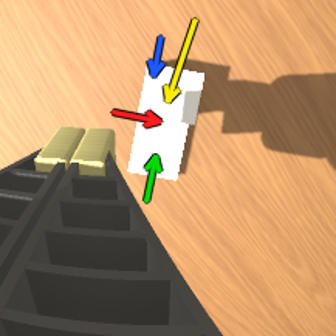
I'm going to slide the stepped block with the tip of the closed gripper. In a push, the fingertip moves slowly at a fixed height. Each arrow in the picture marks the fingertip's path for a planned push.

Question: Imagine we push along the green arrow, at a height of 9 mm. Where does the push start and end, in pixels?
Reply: From [146, 200] to [155, 157]

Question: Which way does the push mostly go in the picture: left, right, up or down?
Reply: up

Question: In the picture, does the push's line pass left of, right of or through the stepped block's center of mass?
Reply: Through it

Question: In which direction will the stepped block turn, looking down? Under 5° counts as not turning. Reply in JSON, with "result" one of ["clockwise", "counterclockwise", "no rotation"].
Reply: {"result": "no rotation"}
